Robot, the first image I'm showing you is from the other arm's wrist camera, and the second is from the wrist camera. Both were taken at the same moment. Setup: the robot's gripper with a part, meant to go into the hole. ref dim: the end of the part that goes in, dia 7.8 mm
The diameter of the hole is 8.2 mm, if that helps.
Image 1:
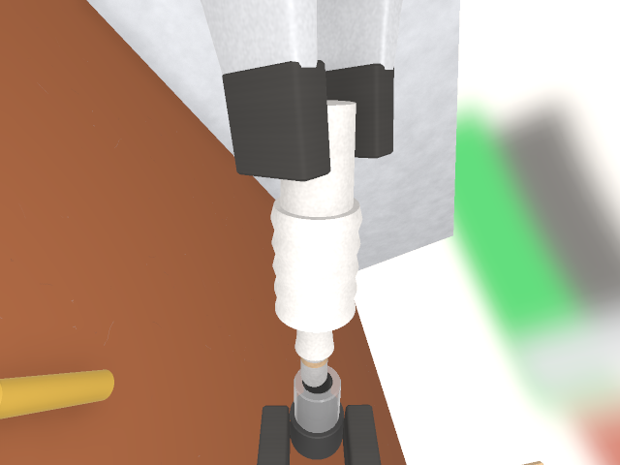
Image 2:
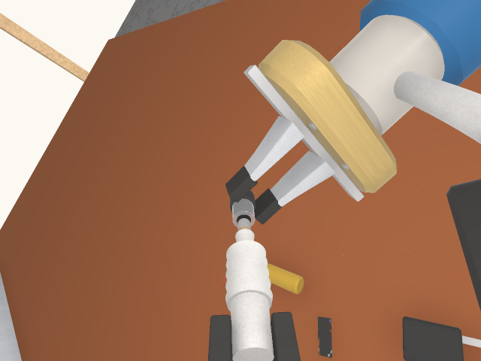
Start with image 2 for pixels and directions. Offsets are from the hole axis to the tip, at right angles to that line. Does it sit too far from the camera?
Yes.
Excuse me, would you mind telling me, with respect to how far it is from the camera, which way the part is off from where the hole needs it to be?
Too far from the camera
